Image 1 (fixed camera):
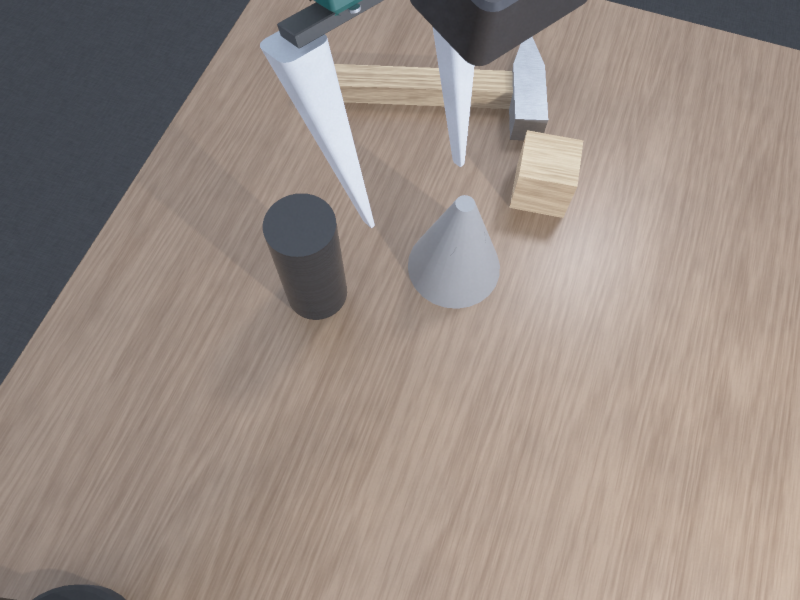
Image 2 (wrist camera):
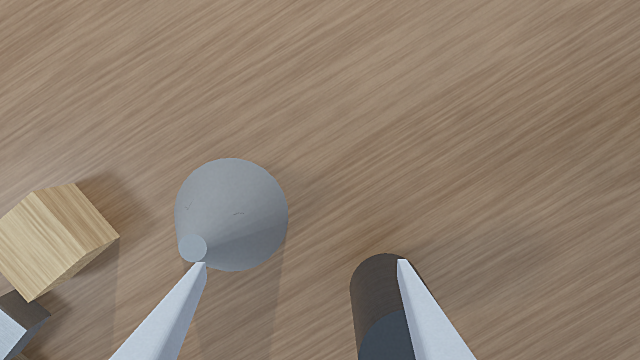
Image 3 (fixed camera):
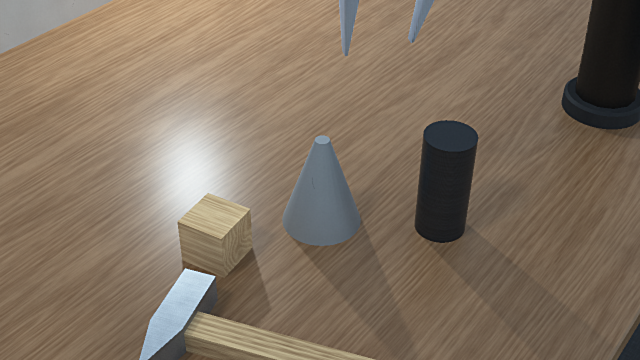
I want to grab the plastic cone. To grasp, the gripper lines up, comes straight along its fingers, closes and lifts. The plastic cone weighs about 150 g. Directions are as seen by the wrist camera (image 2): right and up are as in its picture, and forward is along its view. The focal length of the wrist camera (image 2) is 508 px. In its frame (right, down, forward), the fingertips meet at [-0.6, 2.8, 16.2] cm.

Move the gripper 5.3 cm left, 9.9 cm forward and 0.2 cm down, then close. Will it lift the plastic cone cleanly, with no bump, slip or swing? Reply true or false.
true

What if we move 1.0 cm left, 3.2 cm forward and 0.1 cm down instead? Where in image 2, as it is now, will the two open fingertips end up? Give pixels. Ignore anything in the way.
[197, 257] and [357, 254]

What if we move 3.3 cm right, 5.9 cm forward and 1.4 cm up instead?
[312, 215] and [452, 212]

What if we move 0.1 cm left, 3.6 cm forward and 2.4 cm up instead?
[224, 193] and [381, 190]

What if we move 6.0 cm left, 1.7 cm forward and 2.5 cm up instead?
[45, 191] and [217, 188]
